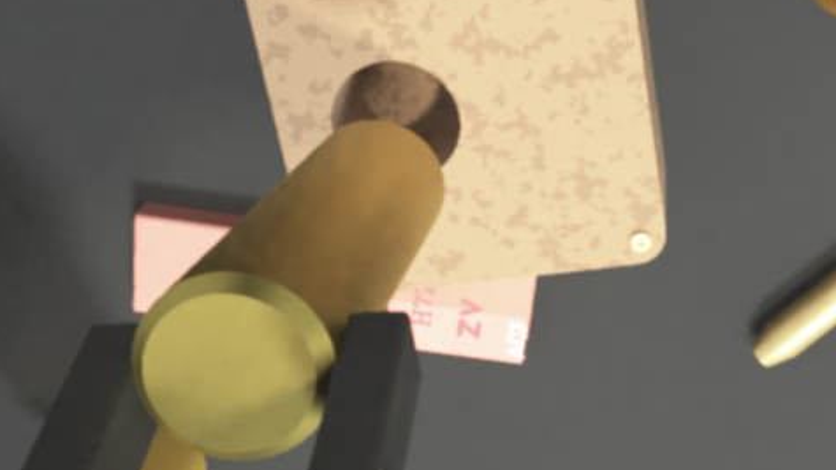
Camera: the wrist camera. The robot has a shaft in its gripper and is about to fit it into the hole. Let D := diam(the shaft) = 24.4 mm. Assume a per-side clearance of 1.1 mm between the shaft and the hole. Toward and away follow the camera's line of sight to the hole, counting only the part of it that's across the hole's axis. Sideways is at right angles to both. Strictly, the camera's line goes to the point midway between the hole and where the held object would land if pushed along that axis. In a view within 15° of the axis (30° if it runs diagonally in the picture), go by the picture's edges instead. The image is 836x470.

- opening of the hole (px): (396, 122)
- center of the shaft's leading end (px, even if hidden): (378, 183)
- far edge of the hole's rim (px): (369, 174)
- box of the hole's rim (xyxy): [331, 60, 460, 181]
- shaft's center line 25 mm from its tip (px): (347, 224)
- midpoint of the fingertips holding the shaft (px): (259, 351)
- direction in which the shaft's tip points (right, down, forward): [-0.04, -0.26, 0.97]

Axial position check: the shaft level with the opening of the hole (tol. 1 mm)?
no
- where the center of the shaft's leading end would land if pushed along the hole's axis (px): (415, 110)

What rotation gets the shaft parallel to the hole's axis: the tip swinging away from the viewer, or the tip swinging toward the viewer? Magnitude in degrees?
toward, 6°

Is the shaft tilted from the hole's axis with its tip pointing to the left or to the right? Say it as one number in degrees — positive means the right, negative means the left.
4

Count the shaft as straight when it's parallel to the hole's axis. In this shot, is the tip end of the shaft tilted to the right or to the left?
It's tilted to the right.

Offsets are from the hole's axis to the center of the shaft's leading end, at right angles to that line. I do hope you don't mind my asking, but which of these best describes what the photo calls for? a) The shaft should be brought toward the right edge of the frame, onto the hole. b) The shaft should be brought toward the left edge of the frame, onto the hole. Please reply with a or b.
b

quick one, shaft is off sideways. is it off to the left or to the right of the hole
to the right

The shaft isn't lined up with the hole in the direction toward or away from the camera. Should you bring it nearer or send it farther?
Farther

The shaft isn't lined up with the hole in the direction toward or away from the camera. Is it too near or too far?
Too near
